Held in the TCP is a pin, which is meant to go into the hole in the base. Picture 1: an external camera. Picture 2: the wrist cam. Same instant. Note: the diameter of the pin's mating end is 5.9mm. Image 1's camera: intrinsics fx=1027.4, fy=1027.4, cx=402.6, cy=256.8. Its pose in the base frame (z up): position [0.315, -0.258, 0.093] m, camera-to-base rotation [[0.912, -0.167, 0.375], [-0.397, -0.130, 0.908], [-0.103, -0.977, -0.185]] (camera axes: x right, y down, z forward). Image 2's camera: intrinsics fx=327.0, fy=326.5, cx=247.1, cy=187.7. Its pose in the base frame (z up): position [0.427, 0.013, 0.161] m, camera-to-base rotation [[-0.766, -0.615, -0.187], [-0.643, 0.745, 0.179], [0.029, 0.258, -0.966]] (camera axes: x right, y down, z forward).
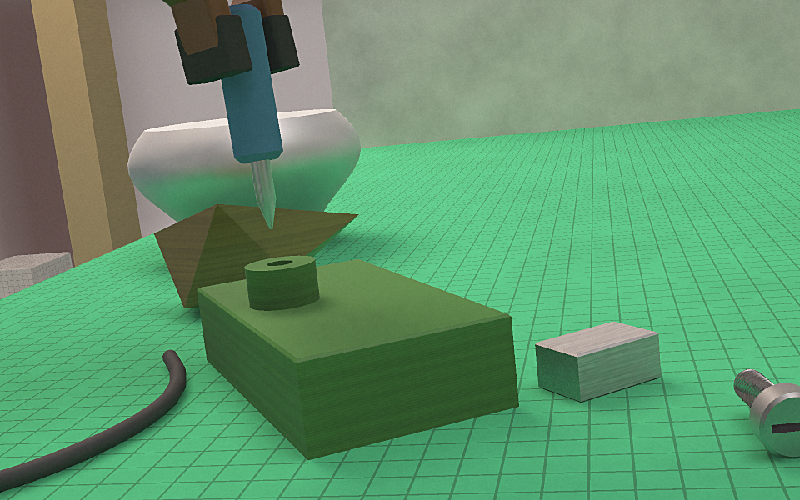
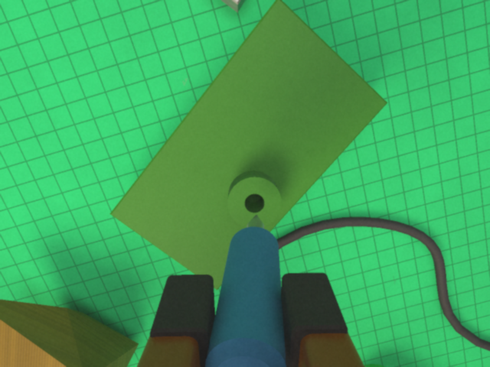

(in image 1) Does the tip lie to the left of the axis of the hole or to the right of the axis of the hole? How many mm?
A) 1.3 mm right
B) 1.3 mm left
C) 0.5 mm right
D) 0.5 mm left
B
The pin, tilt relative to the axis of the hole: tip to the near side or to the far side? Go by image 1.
Near side
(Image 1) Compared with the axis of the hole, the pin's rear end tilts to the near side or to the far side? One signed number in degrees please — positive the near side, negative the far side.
-7
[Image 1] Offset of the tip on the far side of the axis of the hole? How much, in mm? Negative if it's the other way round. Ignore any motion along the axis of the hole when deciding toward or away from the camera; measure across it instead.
+0.7
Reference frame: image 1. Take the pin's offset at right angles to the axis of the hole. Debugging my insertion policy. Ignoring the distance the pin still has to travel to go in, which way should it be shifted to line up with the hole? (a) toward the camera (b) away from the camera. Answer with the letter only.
a
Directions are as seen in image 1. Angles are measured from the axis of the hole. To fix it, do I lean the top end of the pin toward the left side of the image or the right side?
Right side
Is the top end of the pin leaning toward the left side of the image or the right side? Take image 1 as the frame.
Left side
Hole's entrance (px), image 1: (279,263)
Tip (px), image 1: (271,229)
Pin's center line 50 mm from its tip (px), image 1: (243,63)
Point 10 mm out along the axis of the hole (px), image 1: (275,230)
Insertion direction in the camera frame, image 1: [0.10, 0.98, 0.18]
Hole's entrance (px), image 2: (254,203)
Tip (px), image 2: (256,215)
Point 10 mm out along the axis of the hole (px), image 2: (255,211)
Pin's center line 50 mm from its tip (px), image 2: (249,313)
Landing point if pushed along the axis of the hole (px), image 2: (254,206)
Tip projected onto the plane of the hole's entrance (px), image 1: (275,263)
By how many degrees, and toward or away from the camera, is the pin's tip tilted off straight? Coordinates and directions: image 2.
5 degrees, toward the camera.
